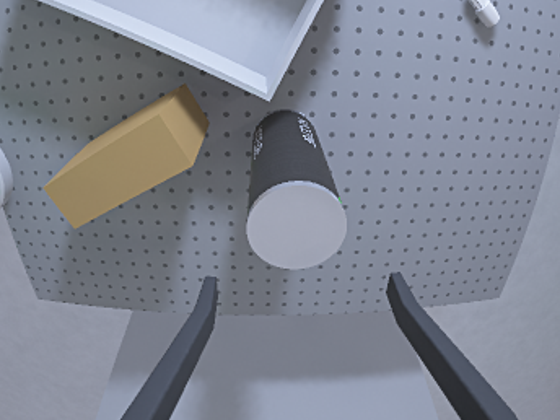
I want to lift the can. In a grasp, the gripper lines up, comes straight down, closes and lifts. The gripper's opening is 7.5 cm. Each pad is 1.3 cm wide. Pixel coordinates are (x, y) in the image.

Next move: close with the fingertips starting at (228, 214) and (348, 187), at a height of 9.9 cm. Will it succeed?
Yes
